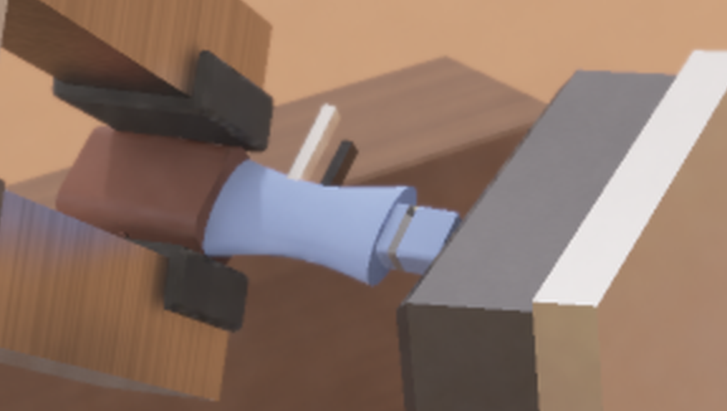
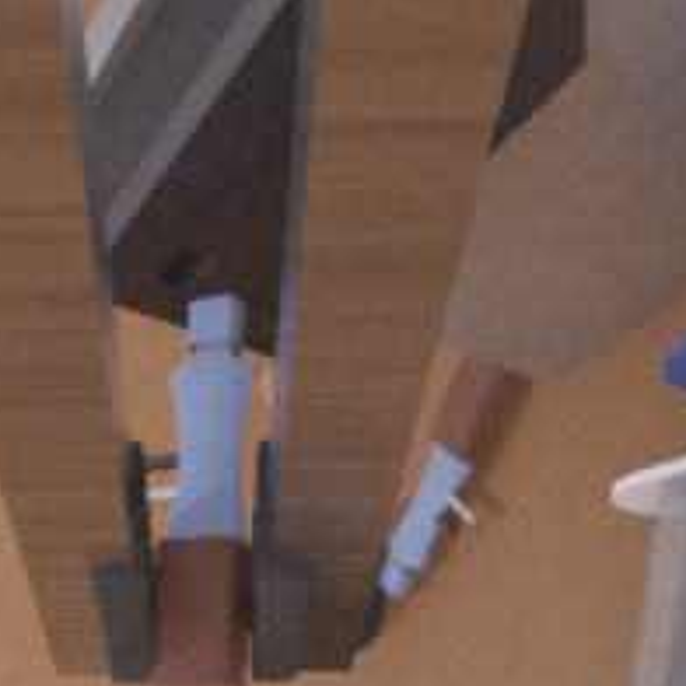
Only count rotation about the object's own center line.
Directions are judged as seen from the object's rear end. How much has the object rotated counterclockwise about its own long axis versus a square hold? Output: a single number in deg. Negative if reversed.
27
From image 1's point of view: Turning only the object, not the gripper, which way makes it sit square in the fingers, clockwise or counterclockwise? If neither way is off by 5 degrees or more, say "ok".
Counterclockwise
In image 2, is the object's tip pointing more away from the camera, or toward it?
Away
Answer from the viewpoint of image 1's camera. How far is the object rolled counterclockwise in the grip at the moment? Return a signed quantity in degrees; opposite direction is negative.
-27
